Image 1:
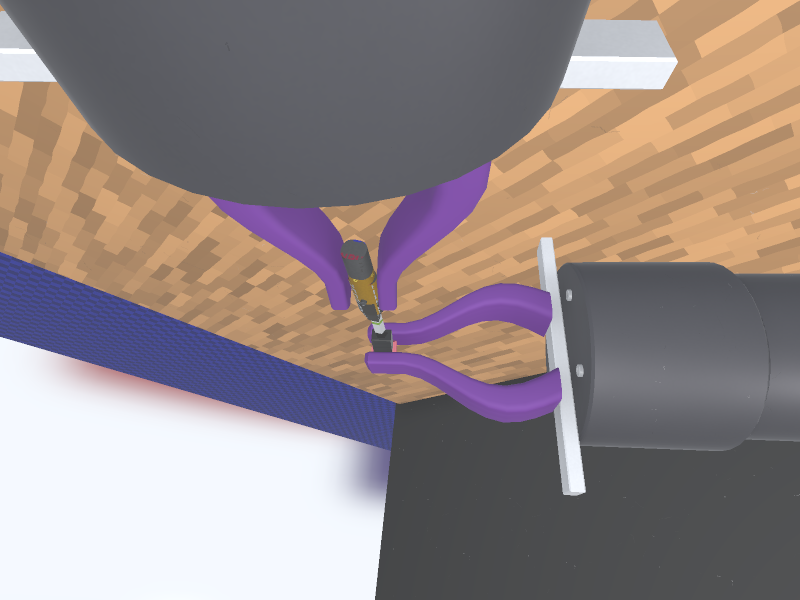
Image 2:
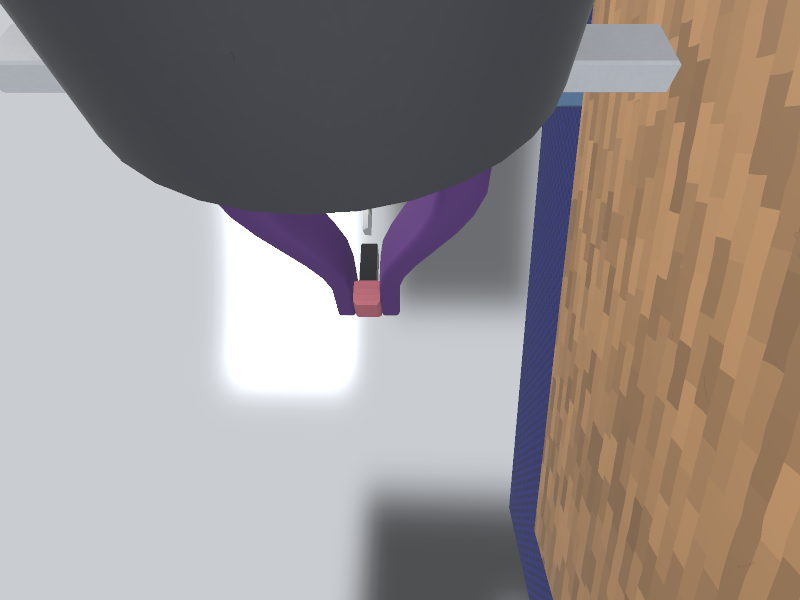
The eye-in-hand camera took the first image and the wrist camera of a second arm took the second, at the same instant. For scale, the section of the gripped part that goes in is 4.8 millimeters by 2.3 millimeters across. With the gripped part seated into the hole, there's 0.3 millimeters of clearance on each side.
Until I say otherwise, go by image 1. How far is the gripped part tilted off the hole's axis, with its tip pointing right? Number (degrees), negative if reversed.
+2.9
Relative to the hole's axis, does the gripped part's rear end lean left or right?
Left
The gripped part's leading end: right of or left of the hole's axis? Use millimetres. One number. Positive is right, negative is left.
-1
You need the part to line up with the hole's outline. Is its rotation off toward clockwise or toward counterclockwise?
It's off toward clockwise.
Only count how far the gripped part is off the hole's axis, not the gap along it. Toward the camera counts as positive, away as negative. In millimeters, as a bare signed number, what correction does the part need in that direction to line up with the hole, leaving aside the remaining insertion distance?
-2
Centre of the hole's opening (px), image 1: (381, 334)
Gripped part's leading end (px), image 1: (379, 330)
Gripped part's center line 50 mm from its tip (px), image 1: (360, 269)
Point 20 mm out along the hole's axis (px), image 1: (377, 314)
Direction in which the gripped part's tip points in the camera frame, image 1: [0.07, 0.47, 0.88]
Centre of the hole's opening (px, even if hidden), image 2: (370, 249)
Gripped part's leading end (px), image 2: (366, 232)
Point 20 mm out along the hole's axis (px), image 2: (372, 204)
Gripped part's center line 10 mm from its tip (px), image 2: (367, 210)
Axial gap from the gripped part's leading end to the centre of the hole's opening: 8 mm
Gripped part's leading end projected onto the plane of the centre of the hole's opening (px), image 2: (365, 250)
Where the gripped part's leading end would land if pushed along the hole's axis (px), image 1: (380, 338)
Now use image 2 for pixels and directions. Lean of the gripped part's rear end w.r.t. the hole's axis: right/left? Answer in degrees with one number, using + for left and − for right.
+0.9
